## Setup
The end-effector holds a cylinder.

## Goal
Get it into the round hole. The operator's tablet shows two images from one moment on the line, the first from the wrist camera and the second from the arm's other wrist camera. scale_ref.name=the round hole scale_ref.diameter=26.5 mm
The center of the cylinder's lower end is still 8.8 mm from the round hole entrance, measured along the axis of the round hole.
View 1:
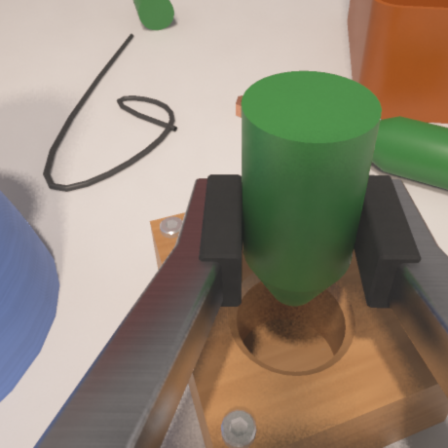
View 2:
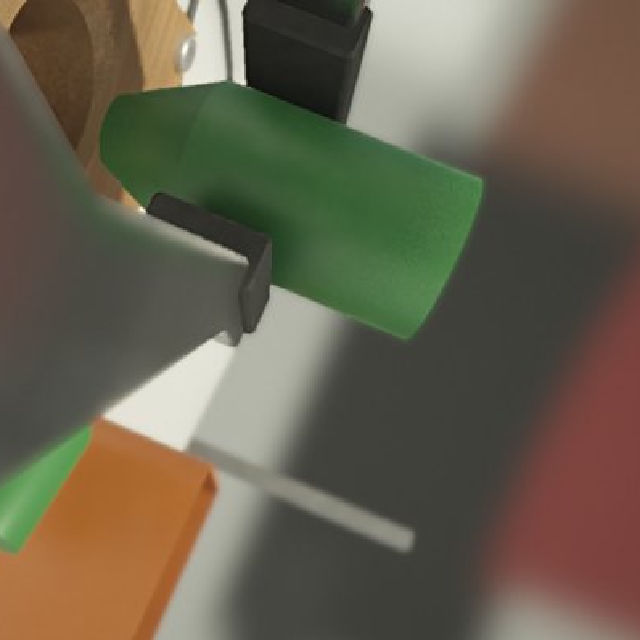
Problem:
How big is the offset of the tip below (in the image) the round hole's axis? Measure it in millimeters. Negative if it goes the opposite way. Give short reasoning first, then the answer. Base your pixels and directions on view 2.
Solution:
Tip at (117, 131), round hole at (58, 104)
Gap along the axis ≈ 8.8 mm
Pushed straight in, it lands at (61, 109)
Its miss has a component of 3.7 px toward the bottom of the picture
Scale that way ≈ 7.41 px/mm
Offset = 3.7 / 7.41 = 0.5 mm
Answer: 0.5
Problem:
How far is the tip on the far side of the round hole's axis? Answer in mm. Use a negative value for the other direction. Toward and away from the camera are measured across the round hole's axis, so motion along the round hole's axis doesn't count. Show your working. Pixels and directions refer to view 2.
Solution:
View 2: tip at (117, 131), round hole at (58, 104)
View 1: tip at (292, 287), round hole at (291, 314)
Let g be the gap along the axis, d the offset away from view 2's camera, and s the offset downward in view 2
s ≈ 0.5 mm
In view 2 it looks 8.2 mm out along the axis: 0.87 g + 0.49 d = 8.2
In view 1 it looks -0.2 mm across the axis (right is positive): -0.55 d + 0.83 s = -0.2
Solving: g = 8.8 mm, d = 1.1 mm
Answer: 1.1
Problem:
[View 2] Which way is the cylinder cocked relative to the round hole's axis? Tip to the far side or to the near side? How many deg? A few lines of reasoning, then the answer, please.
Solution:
If it were straight, the cylinder would be seen about 66° from end-on
It's seen about 66° from end-on
Its tail end leans 66 - 66 = 0°
Answer: 0 deg
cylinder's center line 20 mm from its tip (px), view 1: (298, 226)
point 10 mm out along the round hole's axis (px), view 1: (293, 288)
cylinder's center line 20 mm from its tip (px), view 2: (245, 183)
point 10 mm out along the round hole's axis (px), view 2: (122, 129)
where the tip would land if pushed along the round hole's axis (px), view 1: (290, 309)
